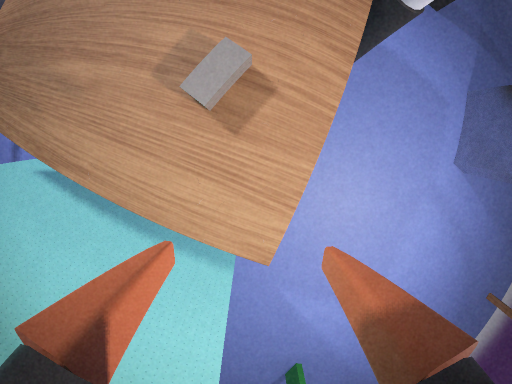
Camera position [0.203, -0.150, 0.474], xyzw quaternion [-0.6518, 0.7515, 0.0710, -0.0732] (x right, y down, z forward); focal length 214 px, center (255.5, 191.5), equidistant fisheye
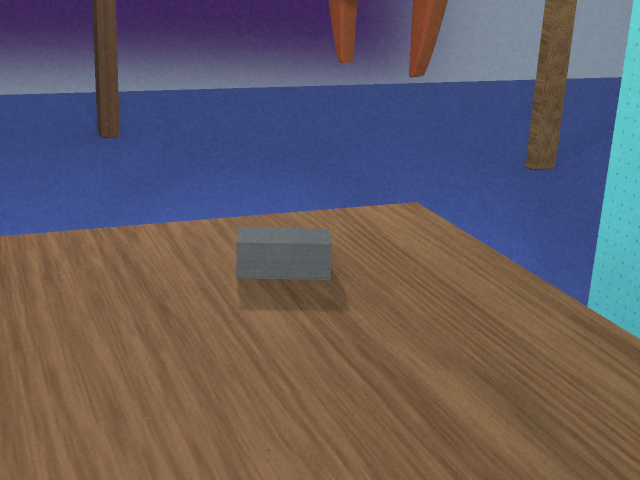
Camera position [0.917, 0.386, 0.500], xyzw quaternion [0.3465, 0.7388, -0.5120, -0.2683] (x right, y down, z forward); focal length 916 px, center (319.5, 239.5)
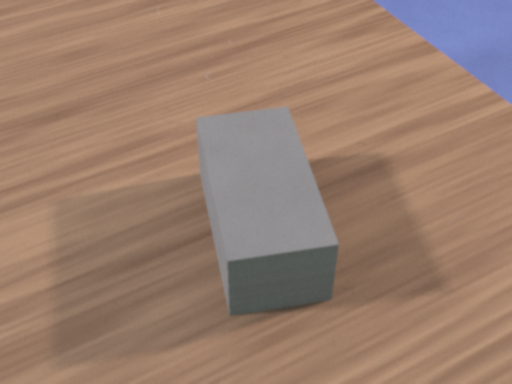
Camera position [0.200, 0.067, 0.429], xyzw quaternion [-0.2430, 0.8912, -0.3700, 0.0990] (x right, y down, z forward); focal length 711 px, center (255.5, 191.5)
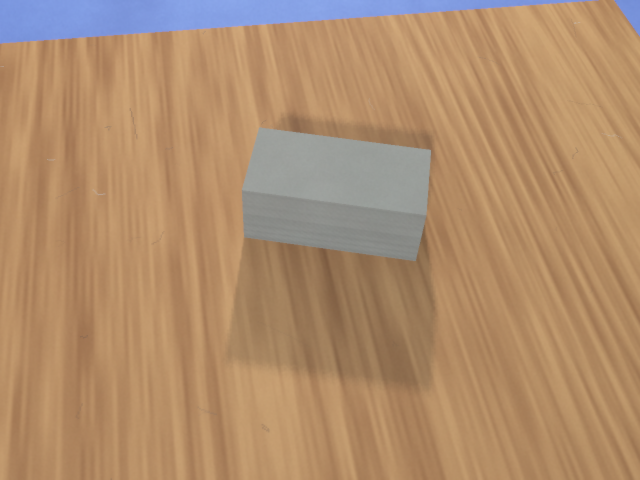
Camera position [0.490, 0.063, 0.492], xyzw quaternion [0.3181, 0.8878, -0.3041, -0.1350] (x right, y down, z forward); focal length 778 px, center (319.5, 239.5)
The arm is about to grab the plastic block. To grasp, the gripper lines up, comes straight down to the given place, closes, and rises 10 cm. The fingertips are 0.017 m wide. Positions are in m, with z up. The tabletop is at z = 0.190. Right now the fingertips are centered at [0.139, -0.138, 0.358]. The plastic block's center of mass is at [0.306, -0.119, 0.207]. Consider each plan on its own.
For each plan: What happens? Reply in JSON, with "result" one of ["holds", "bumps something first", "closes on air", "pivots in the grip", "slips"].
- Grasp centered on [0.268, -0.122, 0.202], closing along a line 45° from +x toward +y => {"result": "bumps something first"}
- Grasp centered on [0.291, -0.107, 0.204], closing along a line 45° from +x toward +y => {"result": "holds"}
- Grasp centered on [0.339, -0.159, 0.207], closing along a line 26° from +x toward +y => {"result": "slips"}
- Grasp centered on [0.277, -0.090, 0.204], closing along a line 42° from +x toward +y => {"result": "holds"}
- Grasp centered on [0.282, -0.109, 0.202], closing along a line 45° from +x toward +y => {"result": "holds"}
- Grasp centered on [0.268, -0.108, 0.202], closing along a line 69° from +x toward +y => {"result": "slips"}
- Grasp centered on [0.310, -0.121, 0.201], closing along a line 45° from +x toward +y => {"result": "holds"}
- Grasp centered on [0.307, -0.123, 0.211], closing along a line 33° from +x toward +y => {"result": "holds"}
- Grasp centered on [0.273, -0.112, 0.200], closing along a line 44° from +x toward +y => {"result": "holds"}
